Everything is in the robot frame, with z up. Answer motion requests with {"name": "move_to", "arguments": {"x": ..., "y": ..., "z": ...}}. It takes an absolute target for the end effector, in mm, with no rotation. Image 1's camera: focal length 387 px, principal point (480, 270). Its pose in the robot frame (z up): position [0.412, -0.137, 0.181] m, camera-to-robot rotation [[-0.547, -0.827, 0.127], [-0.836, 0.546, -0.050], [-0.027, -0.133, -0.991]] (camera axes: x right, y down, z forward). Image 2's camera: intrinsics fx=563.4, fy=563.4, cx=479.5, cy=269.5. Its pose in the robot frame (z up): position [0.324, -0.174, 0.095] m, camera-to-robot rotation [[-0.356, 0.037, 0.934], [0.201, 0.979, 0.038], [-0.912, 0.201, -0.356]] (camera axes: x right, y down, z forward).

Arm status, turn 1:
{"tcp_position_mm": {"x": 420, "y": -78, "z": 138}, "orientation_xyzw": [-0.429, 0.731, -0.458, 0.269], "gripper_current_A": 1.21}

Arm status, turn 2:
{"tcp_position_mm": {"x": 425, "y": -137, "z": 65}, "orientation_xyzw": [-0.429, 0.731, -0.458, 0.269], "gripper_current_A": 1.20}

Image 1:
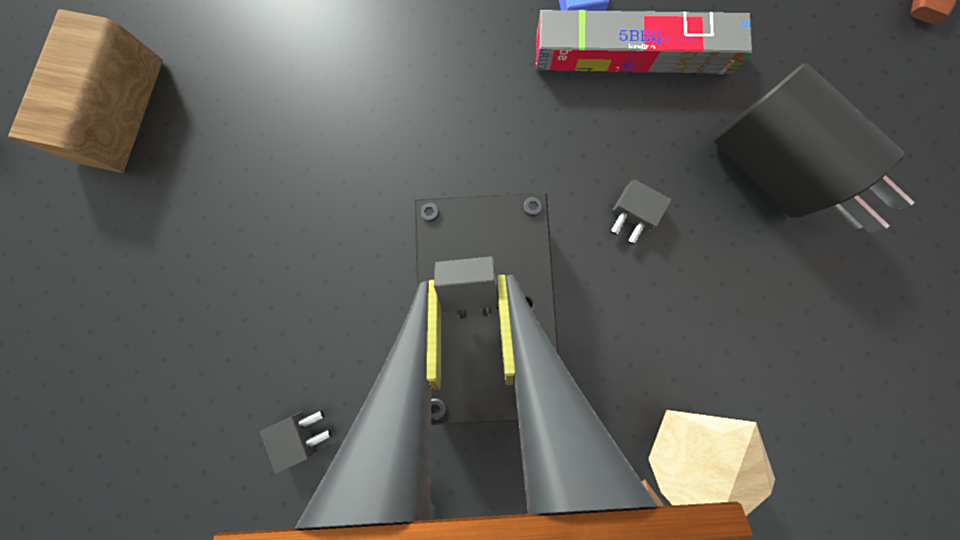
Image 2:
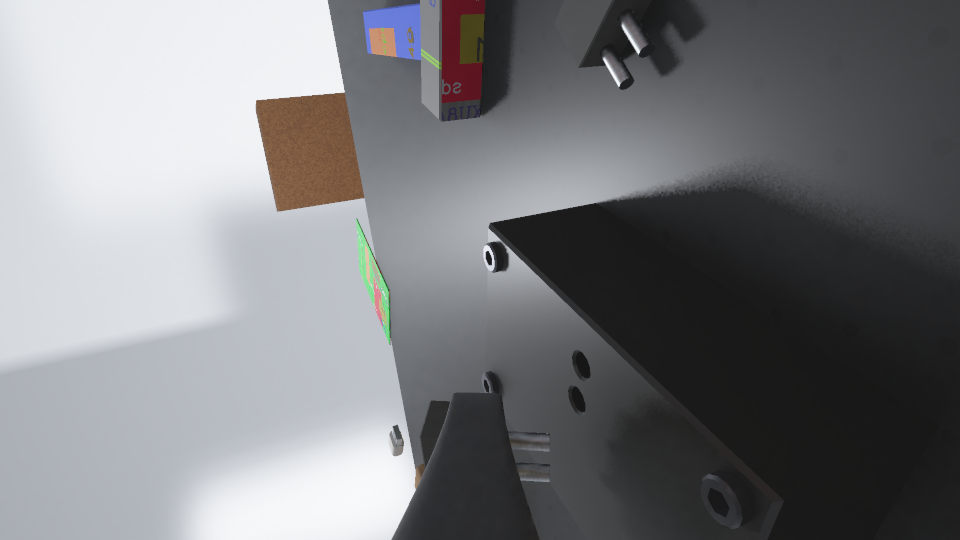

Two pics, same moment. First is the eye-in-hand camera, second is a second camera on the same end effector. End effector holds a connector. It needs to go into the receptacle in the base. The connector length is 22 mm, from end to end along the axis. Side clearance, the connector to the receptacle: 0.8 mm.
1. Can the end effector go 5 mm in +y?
{"name": "move_to", "arguments": {"x": 425, "y": -132, "z": 65}}

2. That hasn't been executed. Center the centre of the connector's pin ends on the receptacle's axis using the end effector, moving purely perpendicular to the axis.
{"name": "move_to", "arguments": {"x": 420, "y": -150, "z": 65}}
